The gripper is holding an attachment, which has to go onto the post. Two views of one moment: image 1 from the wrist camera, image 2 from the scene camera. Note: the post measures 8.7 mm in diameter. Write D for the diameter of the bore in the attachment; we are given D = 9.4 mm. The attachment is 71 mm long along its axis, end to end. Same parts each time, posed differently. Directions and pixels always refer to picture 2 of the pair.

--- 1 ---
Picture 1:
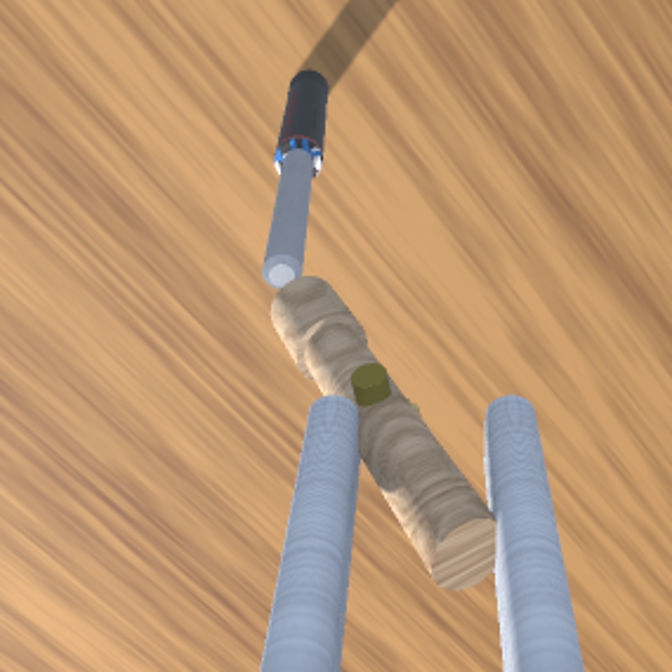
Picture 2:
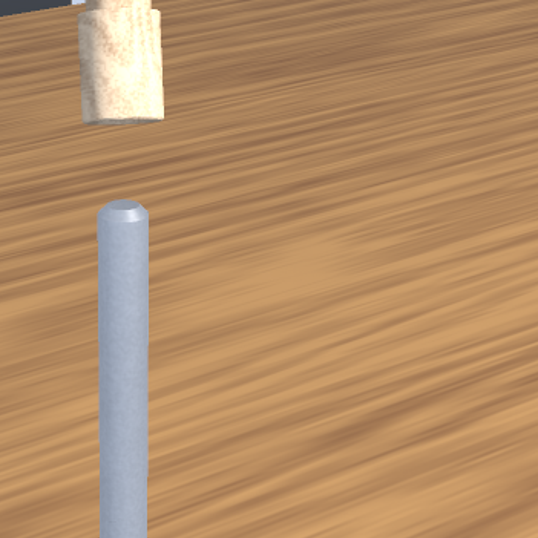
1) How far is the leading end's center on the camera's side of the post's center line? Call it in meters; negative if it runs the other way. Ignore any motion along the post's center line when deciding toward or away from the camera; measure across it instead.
-0.005

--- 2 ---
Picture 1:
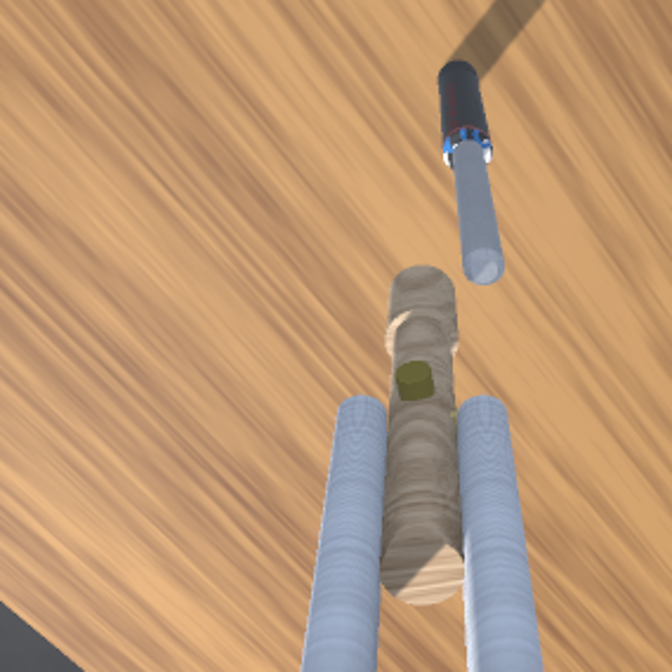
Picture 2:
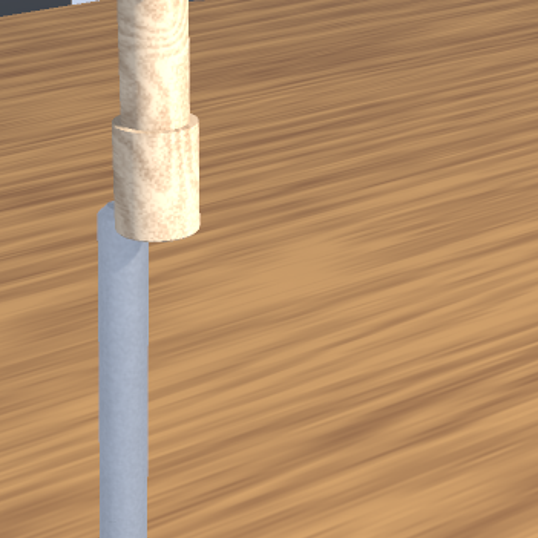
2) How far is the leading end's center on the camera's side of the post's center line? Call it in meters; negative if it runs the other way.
0.013

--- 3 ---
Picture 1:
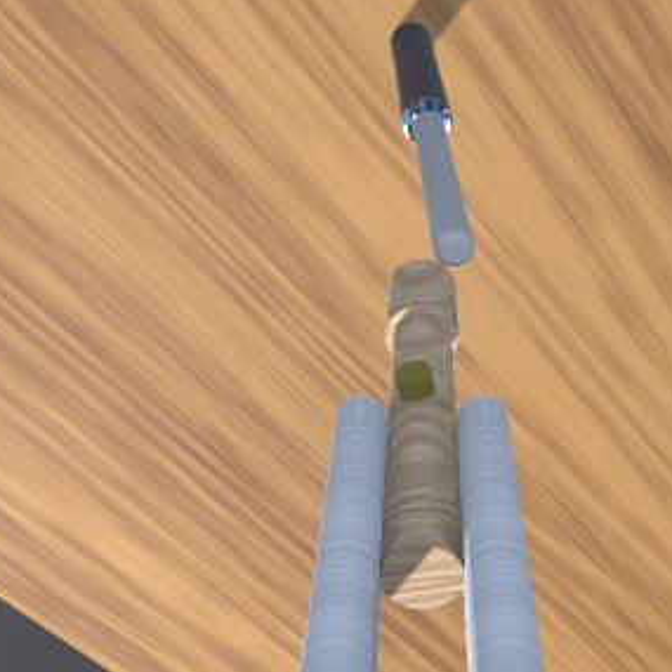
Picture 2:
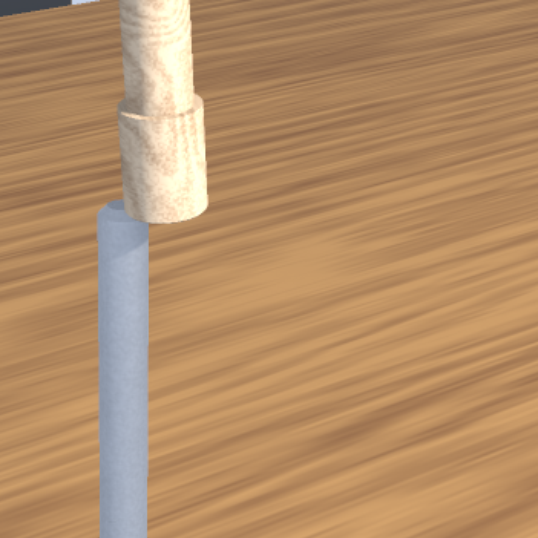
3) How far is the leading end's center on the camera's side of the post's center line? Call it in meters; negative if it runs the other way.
0.007
